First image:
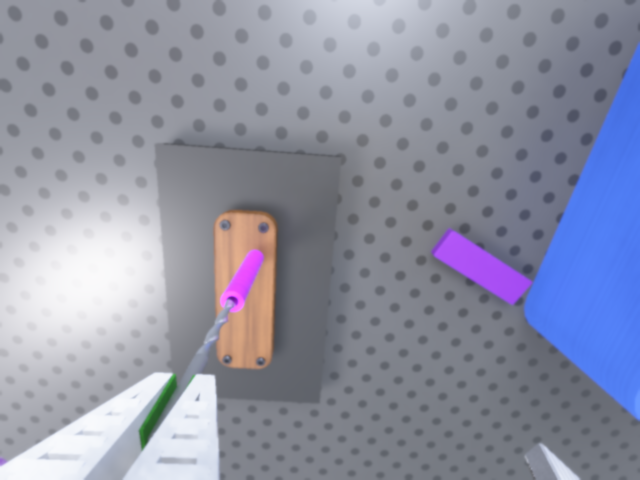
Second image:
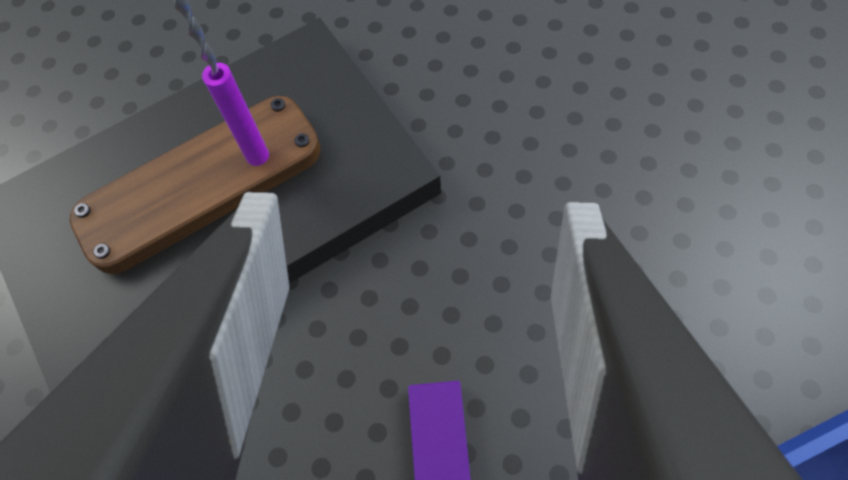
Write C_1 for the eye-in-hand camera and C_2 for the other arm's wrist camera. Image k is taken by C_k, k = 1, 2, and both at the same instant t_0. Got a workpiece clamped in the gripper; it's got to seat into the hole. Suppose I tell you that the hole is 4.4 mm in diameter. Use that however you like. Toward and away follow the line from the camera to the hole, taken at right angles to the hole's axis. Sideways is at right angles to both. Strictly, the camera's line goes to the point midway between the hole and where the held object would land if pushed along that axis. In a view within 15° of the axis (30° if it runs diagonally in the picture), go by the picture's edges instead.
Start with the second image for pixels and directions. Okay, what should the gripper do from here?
It's lined up and straight, so push it straight in.
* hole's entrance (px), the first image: [232, 301]
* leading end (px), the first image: [231, 303]
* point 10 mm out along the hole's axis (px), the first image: [223, 317]
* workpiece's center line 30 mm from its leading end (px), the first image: [199, 362]
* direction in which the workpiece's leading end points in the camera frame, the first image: [0.00, -0.30, 0.95]
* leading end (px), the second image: [215, 70]
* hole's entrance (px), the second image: [216, 74]
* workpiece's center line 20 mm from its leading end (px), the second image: [188, 17]
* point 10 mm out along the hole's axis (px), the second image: [203, 49]
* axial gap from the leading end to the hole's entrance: 1 mm
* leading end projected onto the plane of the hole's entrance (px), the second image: [216, 73]
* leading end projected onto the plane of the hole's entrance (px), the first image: [232, 301]
